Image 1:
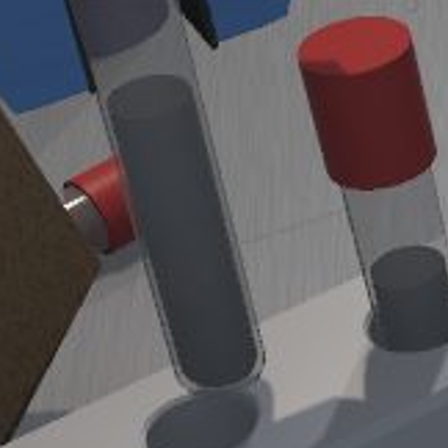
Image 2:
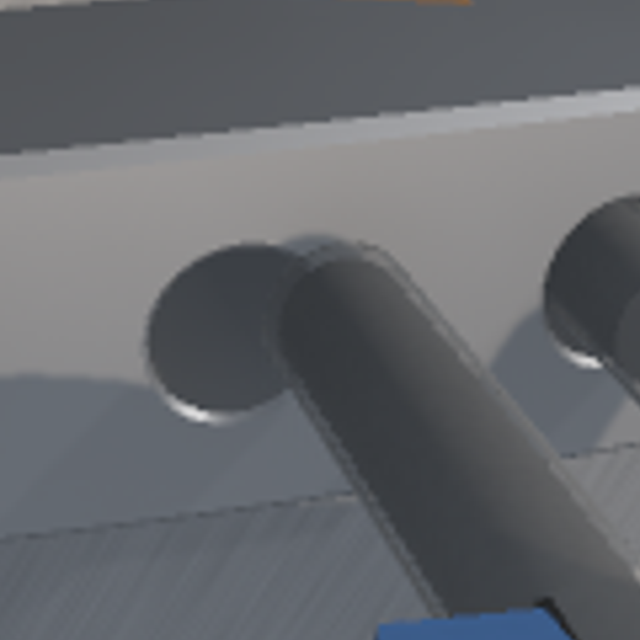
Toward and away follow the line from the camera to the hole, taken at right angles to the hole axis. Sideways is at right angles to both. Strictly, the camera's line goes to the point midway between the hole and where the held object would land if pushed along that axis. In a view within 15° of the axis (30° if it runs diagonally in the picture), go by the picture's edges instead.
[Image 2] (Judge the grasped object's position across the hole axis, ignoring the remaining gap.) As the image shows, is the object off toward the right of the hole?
Yes
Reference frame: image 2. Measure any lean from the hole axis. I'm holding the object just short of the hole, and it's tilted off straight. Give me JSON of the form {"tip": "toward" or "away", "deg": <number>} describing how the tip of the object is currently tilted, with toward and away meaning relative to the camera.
{"tip": "toward", "deg": 2.6}
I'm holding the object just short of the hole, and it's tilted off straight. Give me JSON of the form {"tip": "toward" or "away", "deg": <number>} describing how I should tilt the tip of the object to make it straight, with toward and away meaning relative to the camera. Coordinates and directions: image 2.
{"tip": "away", "deg": 2.6}
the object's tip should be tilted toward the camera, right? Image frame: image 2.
no
